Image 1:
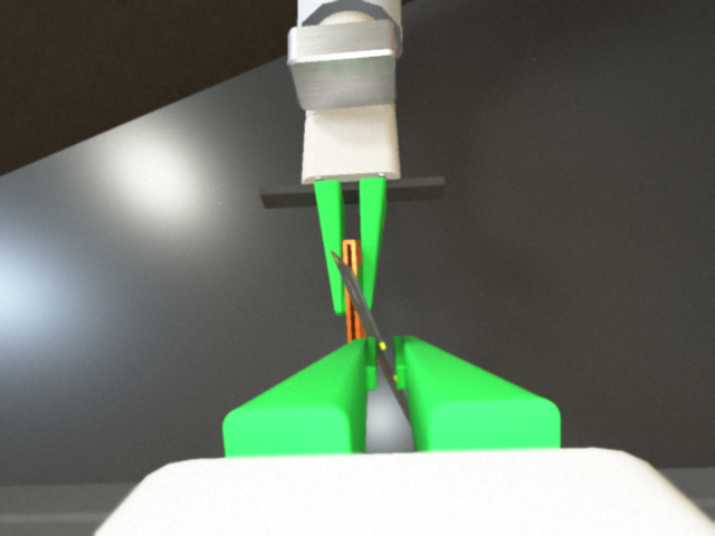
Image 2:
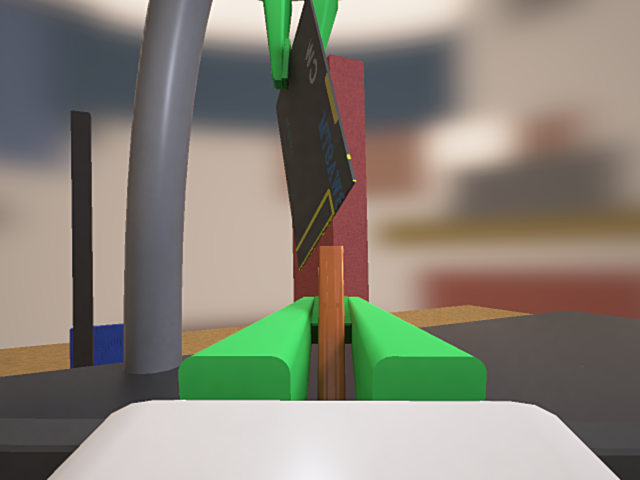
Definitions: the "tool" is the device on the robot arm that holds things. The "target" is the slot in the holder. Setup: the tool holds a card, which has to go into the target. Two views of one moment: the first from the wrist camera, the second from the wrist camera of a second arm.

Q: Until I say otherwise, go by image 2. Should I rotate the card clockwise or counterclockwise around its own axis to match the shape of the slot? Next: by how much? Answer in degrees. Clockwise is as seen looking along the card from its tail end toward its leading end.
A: clockwise, 20°

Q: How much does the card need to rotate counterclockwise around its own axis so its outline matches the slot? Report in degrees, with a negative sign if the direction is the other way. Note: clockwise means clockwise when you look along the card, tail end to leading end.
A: -20

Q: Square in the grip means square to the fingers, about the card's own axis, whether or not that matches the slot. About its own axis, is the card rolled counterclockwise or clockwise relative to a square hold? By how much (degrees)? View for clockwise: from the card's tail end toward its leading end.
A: counterclockwise, 20°

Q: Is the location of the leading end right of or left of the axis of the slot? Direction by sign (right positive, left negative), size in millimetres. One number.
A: -2.7

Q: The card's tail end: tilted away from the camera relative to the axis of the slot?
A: yes

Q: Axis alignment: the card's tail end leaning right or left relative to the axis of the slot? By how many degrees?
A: left, 9°

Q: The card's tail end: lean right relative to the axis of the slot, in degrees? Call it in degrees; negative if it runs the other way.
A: -9
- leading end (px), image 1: x=355, y=308
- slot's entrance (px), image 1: x=351, y=303
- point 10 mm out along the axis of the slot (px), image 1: x=350, y=305
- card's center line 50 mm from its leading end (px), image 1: x=373, y=338
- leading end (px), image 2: x=322, y=234
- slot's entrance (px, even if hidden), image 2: x=331, y=283
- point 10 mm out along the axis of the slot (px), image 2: x=331, y=253
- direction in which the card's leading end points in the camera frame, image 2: [0.16, 0.88, -0.44]
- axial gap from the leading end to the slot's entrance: 16.6 mm
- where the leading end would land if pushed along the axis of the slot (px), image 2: x=322, y=284
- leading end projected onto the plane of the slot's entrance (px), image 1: x=357, y=303
